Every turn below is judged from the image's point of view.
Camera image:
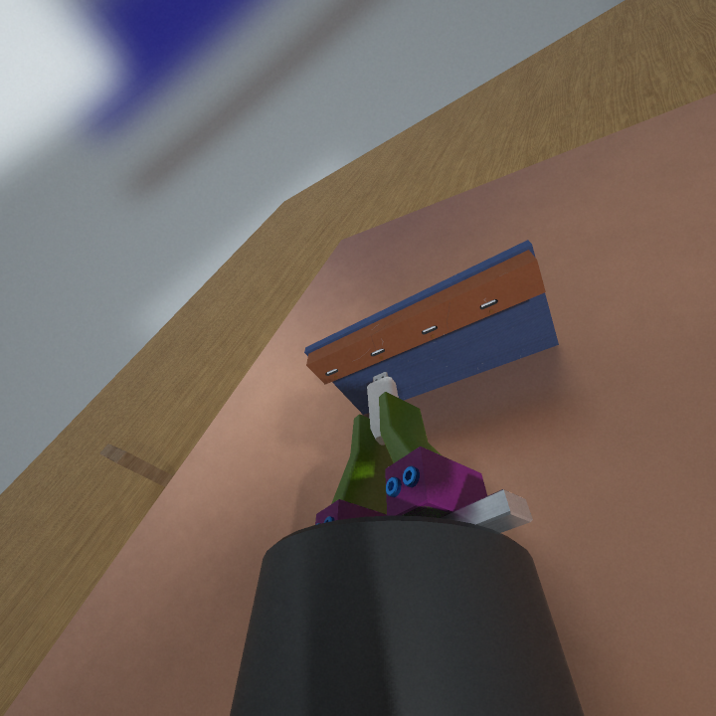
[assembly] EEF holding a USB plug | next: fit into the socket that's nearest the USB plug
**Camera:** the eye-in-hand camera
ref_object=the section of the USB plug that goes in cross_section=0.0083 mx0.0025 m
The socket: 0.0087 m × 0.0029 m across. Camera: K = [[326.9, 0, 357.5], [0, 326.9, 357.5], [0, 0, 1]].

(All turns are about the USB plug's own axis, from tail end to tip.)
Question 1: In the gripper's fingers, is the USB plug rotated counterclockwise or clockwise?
clockwise

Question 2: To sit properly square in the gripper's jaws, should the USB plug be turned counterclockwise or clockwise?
counterclockwise

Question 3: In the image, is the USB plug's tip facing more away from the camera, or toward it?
away
